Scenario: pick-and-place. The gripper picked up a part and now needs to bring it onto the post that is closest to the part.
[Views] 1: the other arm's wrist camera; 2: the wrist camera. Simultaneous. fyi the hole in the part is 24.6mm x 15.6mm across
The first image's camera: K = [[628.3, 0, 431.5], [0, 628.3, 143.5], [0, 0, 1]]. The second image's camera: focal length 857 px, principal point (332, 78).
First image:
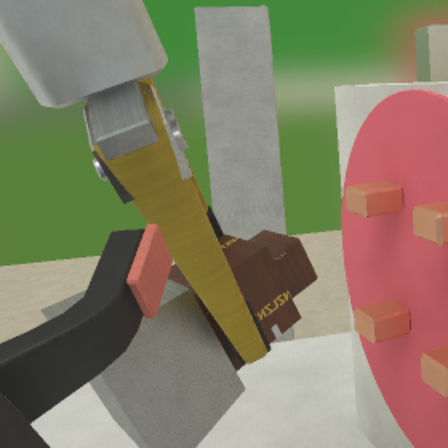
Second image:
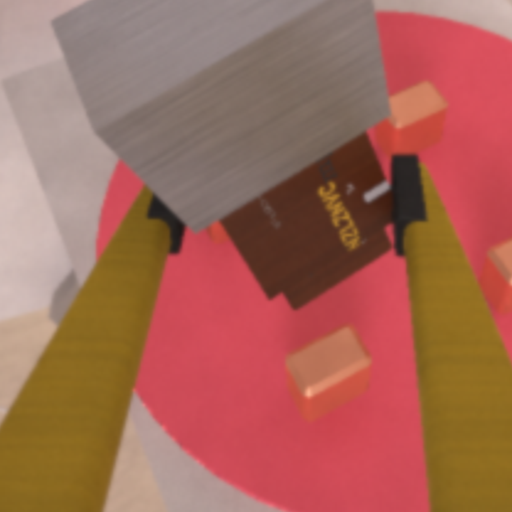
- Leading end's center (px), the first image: (290, 253)
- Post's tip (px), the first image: (424, 226)
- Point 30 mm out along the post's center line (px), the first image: (364, 238)
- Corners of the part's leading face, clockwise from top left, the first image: (262, 228), (299, 237), (319, 279), (282, 267)
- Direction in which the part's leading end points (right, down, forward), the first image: [0.65, -0.46, 0.60]
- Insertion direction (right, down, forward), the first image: [0.85, -0.10, 0.52]
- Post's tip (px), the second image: (328, 356)
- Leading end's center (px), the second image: (328, 256)
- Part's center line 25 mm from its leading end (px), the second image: (292, 187)
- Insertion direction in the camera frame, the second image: [-0.01, 0.64, 0.77]
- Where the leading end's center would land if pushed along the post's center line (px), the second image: (328, 356)
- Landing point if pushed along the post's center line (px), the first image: (424, 226)

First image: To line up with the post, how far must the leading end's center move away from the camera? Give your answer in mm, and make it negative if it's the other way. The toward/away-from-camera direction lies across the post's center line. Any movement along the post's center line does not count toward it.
0

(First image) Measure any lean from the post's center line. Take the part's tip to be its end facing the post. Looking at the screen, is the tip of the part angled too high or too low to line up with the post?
Too high

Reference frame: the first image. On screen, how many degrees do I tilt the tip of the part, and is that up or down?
24°, down

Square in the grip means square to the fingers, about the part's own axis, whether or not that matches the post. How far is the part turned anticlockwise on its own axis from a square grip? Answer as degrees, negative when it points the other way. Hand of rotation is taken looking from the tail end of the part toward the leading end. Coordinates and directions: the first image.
26

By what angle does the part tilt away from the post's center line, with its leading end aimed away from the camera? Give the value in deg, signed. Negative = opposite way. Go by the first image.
5

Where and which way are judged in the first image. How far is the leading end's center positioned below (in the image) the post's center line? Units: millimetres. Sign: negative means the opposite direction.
0
